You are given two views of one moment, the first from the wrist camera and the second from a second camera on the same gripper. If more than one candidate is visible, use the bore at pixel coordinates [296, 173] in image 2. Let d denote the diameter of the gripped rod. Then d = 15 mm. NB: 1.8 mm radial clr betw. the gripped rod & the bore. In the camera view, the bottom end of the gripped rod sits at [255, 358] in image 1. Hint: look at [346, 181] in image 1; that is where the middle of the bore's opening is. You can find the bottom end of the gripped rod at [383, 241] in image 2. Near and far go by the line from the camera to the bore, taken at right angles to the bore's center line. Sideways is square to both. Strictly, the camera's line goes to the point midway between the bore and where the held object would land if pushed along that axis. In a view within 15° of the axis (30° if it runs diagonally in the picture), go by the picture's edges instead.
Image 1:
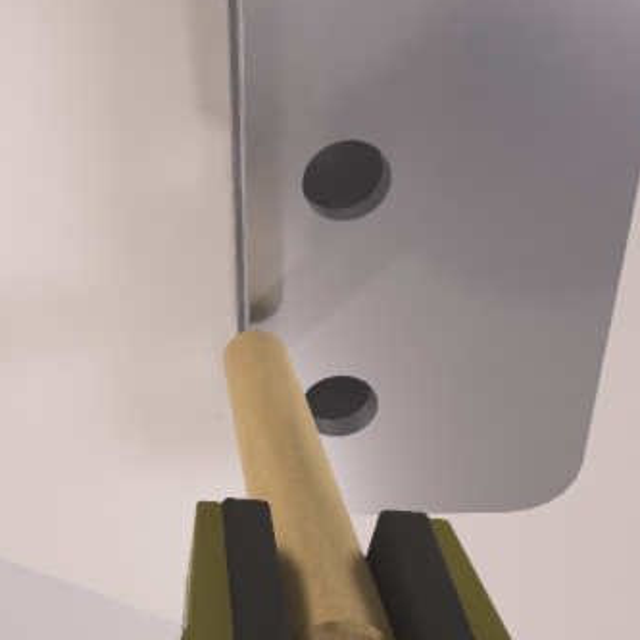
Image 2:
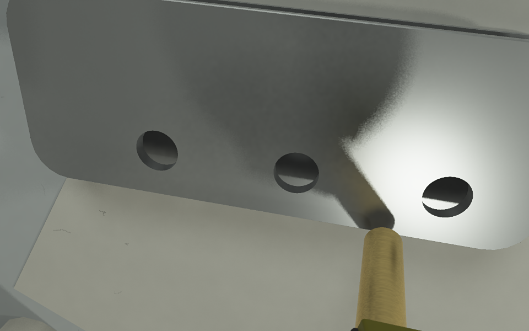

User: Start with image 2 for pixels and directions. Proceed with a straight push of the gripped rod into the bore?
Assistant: Not yet. Swing the gripped rod's tail end 7.2° to the right, pivoting on its leading end. Move the gripped rod 34.2 mm to the left and 28.1 mm nearer to the camera. Then push it straight in.
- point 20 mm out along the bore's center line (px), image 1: [374, 221]
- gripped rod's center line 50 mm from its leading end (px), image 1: [298, 516]
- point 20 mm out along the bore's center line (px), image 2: [290, 198]
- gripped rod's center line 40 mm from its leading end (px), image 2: [380, 316]
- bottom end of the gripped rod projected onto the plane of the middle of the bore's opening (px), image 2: [381, 231]
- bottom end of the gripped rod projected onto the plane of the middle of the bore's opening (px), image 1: [251, 339]
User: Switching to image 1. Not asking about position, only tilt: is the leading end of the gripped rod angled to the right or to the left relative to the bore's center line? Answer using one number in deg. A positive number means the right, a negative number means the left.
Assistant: -2.5
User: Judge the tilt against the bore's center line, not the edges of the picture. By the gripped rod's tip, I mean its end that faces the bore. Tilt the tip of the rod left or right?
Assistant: Right
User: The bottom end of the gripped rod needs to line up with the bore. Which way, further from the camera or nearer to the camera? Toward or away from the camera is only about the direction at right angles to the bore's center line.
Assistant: nearer
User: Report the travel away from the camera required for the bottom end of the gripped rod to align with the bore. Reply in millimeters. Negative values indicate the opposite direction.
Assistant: -30.3
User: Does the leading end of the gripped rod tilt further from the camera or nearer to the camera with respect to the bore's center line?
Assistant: further
